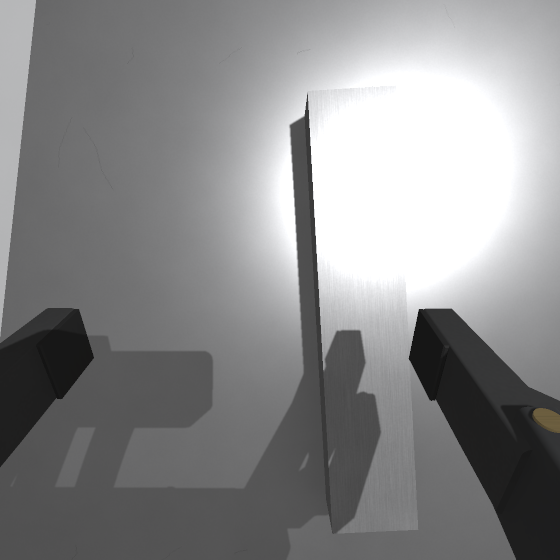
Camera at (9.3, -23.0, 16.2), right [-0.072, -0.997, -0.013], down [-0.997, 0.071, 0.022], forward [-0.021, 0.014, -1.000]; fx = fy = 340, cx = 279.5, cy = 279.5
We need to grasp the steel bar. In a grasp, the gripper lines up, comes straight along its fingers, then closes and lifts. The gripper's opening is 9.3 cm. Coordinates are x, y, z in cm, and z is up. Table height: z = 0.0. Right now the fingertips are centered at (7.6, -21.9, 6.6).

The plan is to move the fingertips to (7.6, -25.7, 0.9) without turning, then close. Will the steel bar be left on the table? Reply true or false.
false

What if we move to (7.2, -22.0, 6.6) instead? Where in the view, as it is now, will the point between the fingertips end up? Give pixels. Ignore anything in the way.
(256, 349)

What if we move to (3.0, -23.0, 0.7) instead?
(294, 408)

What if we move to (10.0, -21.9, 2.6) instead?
(257, 256)
